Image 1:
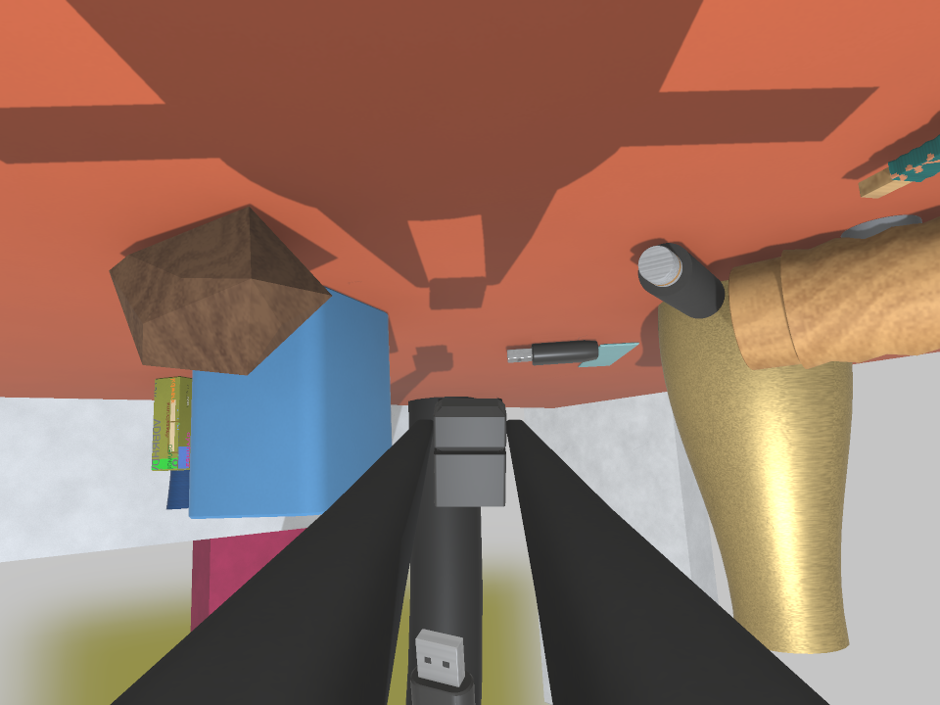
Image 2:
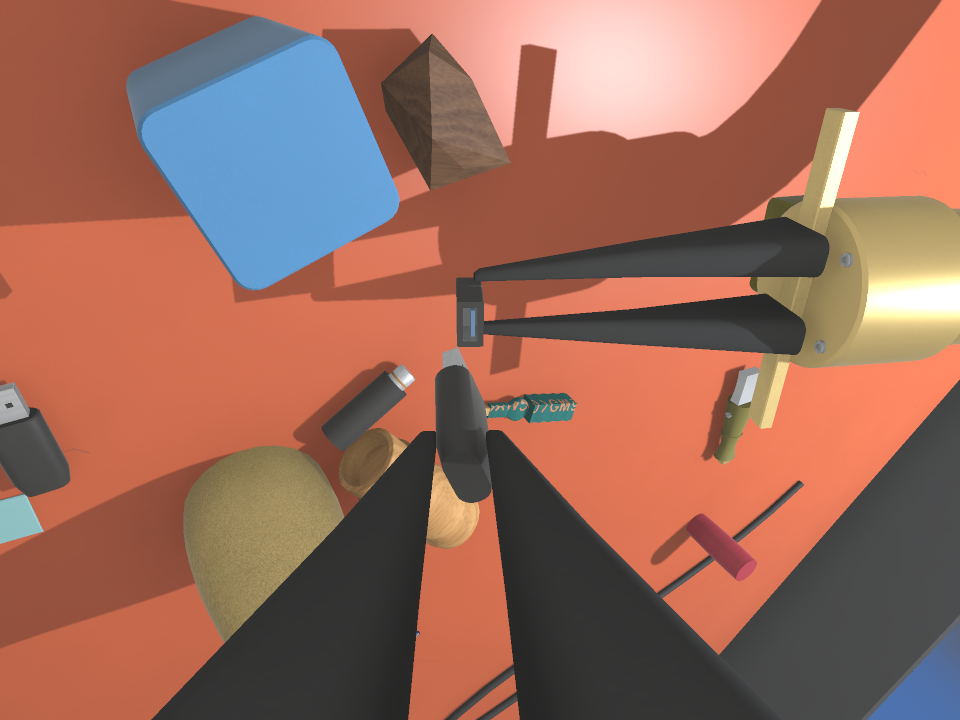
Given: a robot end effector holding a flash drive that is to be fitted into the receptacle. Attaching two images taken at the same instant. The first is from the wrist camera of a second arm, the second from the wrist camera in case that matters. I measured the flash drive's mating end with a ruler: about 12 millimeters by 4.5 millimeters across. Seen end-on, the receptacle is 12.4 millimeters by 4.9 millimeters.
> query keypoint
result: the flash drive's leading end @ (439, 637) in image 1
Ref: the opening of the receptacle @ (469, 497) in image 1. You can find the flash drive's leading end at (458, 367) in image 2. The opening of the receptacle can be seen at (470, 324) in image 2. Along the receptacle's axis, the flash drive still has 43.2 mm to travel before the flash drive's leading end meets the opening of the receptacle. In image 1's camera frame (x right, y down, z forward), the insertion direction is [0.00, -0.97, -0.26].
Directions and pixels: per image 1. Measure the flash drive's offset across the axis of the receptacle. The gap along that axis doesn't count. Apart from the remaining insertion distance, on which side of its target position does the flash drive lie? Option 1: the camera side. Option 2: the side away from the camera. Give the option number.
2
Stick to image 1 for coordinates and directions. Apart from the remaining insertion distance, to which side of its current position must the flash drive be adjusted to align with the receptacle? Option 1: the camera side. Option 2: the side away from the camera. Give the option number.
1
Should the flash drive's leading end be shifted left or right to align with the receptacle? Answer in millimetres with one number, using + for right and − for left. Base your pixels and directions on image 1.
+8.0
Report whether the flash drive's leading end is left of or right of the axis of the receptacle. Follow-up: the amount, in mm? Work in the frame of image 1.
left, 8.0 mm
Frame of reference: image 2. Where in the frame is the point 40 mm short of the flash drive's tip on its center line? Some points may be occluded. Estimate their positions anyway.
(466, 467)
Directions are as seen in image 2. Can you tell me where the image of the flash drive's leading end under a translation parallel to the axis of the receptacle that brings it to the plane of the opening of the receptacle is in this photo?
(457, 302)
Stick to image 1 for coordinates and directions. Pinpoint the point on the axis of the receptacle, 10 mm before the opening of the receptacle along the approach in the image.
(469, 534)
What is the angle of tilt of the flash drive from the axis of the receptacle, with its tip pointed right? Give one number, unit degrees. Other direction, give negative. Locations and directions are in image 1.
-3
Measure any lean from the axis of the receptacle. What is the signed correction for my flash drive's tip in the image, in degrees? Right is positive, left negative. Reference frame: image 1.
3°
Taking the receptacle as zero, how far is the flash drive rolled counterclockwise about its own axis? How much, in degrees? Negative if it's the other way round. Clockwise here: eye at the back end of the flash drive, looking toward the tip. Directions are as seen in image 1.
+21
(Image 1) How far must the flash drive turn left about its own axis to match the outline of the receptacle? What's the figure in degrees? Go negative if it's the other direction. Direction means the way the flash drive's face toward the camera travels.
-21
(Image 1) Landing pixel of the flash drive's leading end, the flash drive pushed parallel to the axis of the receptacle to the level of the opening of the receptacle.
(436, 488)
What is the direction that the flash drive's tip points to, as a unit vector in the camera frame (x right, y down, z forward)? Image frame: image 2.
[-0.07, -0.52, 0.85]
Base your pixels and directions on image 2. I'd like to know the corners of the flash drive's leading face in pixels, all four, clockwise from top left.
(441, 352), (457, 346), (474, 381), (458, 387)
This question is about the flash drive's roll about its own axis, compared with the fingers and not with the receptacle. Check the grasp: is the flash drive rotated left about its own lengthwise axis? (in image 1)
yes
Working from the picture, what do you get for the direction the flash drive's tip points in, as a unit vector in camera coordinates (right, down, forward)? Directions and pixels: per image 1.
[-0.05, -0.97, -0.22]
